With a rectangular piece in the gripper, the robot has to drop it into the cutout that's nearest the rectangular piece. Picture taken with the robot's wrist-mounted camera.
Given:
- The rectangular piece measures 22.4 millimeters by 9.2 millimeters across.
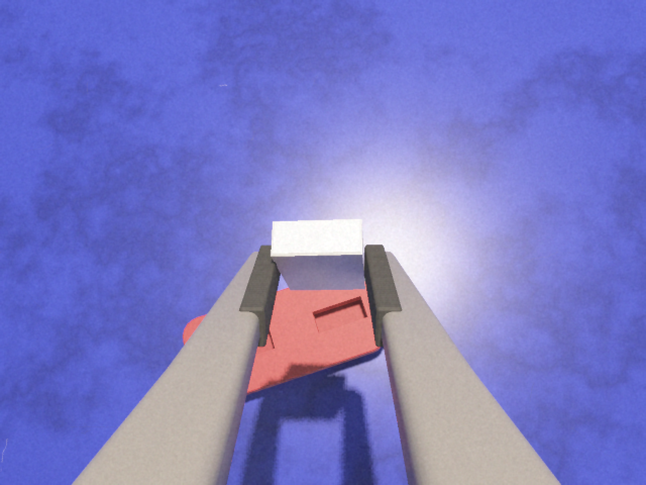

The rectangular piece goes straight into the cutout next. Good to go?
No. Tilt the rectangular piece's tail end 5° toward the bottom of the picture, pivoting on its lower end. Roll it 18° anticlockwise, as seen from its tail end. Shift the rectangular piece 1.0 mm to the right. Then slide it straight in.
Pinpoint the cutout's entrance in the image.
(339, 314)
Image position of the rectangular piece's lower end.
(327, 275)
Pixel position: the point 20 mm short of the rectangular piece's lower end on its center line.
(321, 253)
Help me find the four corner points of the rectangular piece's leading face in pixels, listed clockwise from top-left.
(293, 263), (362, 262), (363, 288), (292, 289)
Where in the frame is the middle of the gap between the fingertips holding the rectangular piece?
(322, 260)
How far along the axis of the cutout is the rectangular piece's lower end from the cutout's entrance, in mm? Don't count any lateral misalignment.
Unclear when looking along the axis: probably 69 to 93 mm. A look from the side would help.
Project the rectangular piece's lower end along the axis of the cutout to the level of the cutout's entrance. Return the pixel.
(337, 315)
